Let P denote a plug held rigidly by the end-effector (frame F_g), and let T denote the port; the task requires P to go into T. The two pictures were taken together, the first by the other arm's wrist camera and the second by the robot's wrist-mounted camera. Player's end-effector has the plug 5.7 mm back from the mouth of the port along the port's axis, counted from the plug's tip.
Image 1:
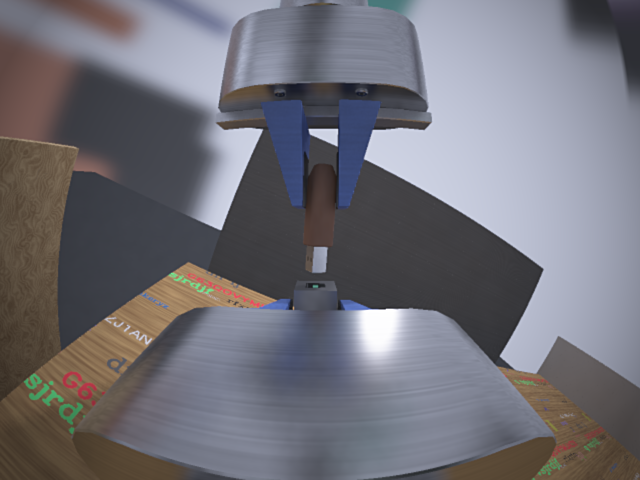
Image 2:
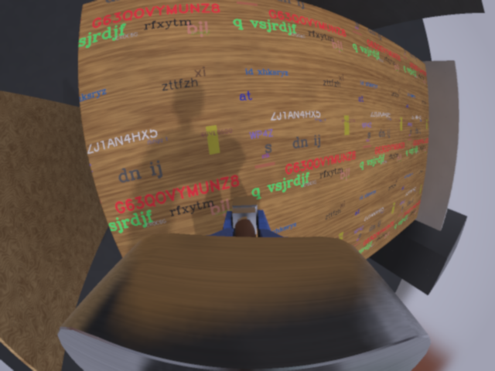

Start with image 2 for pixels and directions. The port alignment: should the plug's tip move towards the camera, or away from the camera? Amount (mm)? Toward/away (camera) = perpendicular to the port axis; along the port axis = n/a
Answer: 4.6 mm away

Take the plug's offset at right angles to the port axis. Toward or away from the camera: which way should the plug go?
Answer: Away from the camera

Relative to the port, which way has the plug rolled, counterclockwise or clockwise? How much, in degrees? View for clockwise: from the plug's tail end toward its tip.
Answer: 25 degrees counterclockwise

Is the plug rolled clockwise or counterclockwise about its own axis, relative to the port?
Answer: counterclockwise

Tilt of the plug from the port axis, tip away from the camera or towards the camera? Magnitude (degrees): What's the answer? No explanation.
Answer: 0 degrees

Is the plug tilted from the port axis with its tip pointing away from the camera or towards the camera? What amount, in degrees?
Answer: 0 degrees

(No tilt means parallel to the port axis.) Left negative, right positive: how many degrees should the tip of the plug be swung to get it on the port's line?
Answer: 3°
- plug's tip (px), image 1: (315, 271)
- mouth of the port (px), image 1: (315, 285)
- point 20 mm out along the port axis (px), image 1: (316, 241)
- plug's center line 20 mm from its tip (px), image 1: (318, 228)
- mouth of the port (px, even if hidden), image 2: (244, 224)
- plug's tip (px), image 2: (244, 221)
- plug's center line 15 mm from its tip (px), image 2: (244, 230)
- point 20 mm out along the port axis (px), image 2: (244, 235)
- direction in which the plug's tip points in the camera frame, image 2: [-0.05, -0.22, 0.97]
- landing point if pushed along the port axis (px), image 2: (244, 218)
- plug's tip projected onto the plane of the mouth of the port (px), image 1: (315, 283)

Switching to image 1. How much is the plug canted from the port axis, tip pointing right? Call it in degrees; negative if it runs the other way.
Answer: -3

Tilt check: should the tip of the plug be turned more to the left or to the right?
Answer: right

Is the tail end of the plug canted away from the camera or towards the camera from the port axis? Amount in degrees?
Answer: 0 degrees
